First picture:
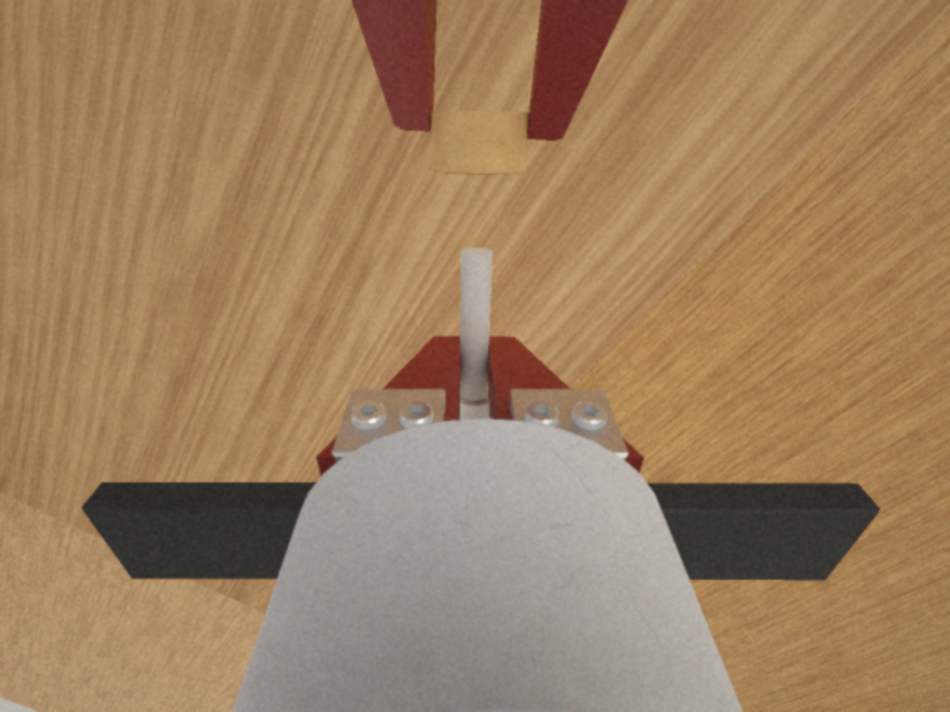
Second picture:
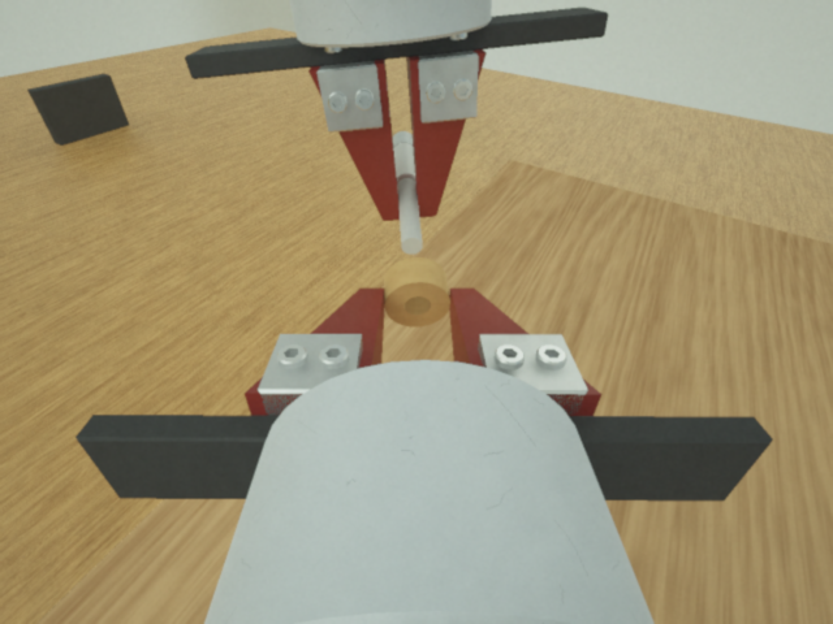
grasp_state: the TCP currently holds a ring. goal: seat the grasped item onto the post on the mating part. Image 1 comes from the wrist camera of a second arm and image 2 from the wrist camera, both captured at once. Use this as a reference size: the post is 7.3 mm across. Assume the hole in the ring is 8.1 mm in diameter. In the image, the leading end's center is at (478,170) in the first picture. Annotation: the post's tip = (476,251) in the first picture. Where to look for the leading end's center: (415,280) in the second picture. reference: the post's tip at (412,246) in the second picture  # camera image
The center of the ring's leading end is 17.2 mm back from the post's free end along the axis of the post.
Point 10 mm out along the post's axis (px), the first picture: (477,205)
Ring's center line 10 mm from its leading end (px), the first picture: (479,118)
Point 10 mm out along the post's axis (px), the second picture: (413,265)
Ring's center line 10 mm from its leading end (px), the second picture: (417,303)
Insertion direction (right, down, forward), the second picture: [-0.05, -0.76, 0.65]
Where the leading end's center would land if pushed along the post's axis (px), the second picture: (412,245)
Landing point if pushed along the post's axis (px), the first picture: (476,251)
